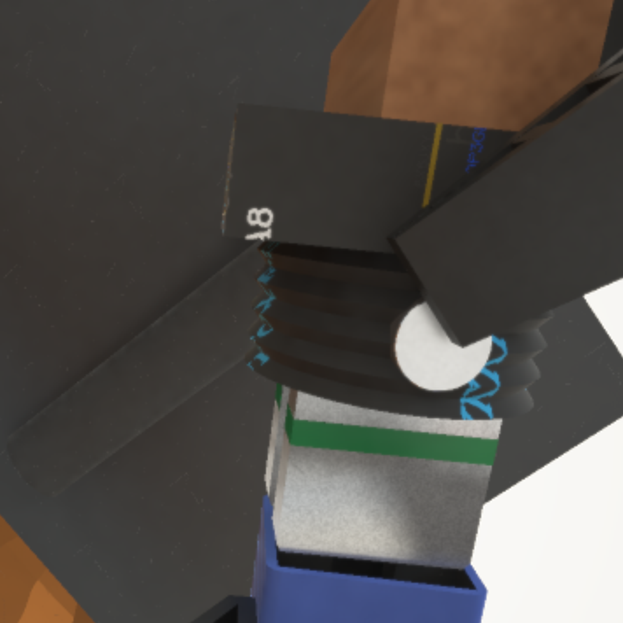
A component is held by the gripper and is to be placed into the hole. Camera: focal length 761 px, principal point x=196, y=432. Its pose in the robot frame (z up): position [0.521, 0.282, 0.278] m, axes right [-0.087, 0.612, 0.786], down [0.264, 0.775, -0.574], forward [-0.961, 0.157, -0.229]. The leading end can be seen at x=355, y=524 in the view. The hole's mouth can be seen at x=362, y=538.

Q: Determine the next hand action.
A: Twist the component 3° clockwise, as seen from its tail end. Move the component 1.7 mm right. Then slide it straight in.
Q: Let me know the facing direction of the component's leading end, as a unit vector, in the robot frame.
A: [-0.01, 0.72, -0.69]
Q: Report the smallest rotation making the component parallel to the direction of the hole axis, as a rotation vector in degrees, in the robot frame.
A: [0, 0, 0]
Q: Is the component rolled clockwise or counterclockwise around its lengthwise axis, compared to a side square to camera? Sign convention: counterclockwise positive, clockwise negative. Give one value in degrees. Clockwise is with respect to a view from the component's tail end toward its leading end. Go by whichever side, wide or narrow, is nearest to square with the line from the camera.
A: 13
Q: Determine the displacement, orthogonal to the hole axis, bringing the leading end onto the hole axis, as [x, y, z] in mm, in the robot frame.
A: [0.1, 1.2, 1.2]
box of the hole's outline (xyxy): [272, 497, 476, 590]
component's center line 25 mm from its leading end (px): x=378, y=387
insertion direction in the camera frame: [-0.10, 0.96, 0.27]
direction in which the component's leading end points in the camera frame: [-0.10, 0.95, 0.28]
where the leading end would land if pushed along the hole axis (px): x=353, y=536
